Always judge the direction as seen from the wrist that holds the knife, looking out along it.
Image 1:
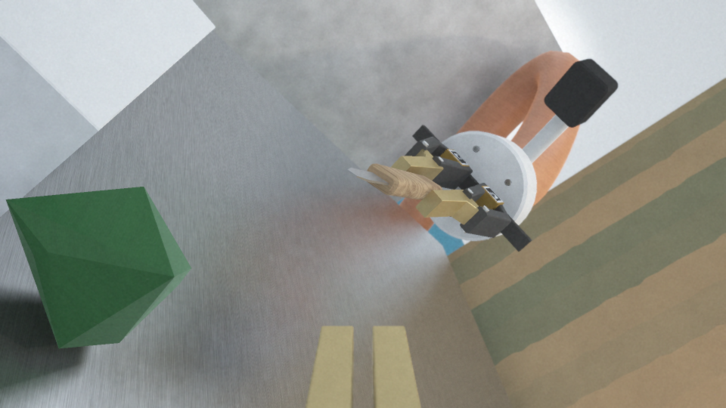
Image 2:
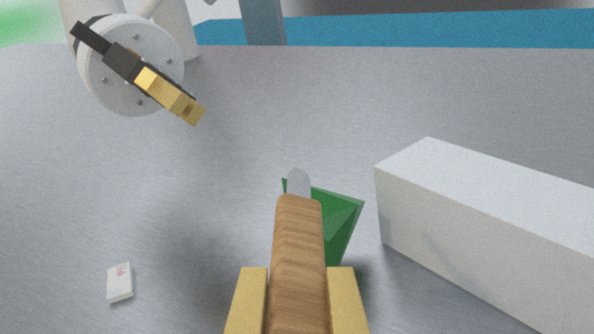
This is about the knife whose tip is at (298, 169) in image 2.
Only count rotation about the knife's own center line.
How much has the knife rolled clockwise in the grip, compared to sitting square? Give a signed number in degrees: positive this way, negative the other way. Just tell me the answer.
15
